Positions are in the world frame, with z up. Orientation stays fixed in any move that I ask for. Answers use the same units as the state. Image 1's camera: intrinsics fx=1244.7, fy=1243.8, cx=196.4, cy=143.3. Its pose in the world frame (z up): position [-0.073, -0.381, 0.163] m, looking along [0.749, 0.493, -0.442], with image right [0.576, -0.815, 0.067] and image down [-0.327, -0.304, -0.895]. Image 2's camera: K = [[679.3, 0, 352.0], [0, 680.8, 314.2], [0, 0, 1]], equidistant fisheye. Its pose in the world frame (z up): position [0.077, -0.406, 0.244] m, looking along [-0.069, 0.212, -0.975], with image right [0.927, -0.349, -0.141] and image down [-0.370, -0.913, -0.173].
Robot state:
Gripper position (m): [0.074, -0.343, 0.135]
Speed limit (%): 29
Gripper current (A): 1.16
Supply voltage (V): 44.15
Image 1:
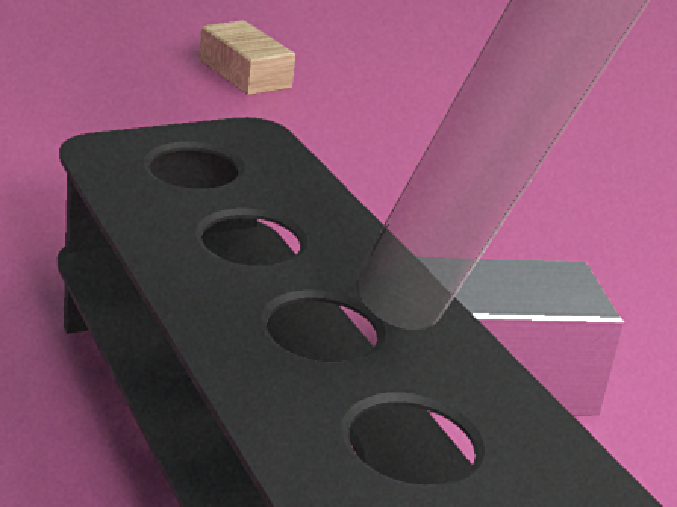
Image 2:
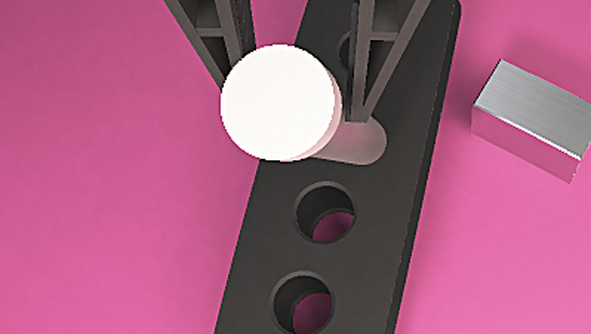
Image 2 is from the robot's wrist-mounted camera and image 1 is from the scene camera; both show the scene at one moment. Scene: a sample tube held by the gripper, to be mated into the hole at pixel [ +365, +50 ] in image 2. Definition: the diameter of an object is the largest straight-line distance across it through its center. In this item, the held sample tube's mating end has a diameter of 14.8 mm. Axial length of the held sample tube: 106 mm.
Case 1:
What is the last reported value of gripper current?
1.16 A
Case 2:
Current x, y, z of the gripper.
[0.074, -0.343, 0.135]
